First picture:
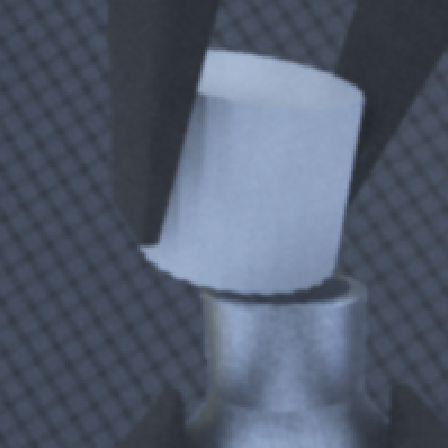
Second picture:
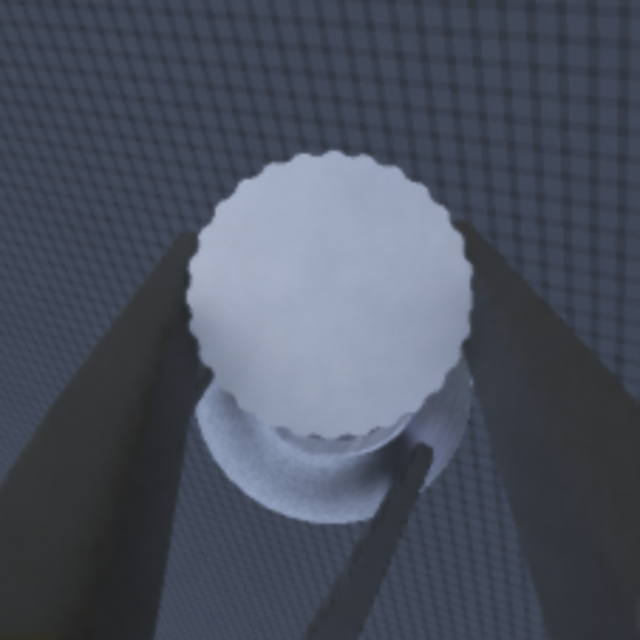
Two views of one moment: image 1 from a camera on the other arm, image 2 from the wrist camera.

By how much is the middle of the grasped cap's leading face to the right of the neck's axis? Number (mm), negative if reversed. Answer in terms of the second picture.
-2

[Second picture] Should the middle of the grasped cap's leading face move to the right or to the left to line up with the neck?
Right

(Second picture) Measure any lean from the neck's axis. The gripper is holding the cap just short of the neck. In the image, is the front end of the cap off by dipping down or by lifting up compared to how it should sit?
up

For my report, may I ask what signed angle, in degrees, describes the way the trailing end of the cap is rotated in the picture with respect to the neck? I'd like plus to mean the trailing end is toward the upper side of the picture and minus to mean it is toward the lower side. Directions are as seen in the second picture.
-14°

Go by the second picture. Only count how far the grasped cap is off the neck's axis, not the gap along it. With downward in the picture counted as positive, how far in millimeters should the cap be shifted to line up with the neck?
+12 mm
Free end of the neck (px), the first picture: [284, 286]
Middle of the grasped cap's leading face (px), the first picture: [239, 250]
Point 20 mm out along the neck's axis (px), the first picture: [281, 158]
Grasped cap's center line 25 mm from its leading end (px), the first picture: [253, 96]
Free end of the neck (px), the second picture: [336, 365]
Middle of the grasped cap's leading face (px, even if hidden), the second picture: [325, 281]
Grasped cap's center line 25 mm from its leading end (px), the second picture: [331, 296]
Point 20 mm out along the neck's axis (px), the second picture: [339, 353]
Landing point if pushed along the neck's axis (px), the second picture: [325, 285]
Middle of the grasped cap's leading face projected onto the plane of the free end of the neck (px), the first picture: [240, 274]
